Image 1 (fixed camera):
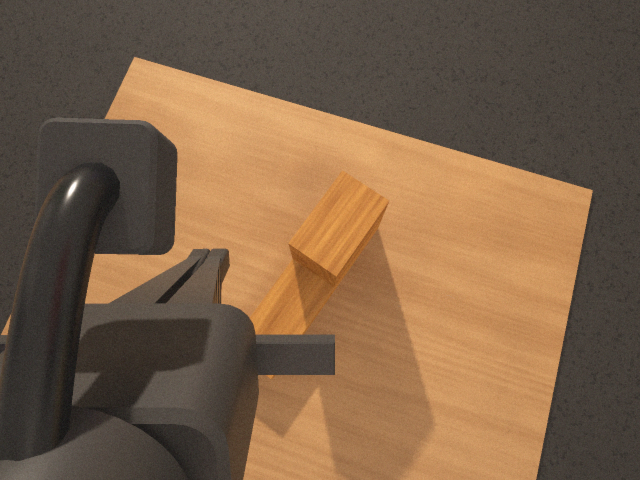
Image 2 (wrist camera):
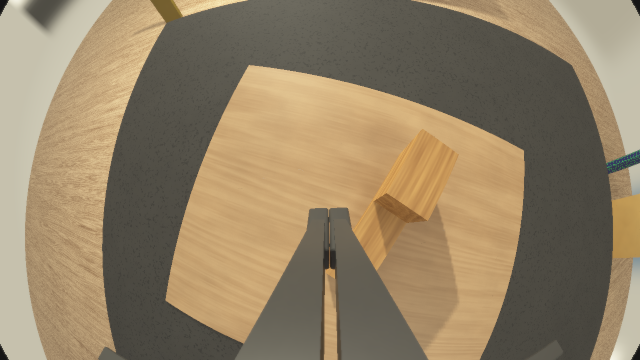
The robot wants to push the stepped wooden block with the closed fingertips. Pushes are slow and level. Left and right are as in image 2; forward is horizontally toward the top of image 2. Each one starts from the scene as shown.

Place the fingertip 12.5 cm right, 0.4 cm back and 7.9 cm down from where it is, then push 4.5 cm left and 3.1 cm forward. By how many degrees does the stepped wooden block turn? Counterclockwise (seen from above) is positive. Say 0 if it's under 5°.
13

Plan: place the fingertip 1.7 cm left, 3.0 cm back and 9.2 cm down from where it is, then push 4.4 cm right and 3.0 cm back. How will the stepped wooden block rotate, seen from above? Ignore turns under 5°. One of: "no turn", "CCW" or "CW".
CCW

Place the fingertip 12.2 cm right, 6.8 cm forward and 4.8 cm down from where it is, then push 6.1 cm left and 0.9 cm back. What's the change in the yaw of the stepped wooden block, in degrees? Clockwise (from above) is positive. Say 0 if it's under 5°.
-20

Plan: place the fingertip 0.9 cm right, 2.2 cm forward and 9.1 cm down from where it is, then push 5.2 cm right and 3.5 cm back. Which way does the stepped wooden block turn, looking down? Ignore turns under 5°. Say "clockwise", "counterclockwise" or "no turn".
counterclockwise

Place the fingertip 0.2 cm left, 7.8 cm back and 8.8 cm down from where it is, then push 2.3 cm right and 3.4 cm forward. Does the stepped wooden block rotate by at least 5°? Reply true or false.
false

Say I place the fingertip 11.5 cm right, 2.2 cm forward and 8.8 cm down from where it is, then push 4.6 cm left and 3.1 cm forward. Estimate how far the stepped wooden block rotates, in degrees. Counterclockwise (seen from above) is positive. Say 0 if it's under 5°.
30
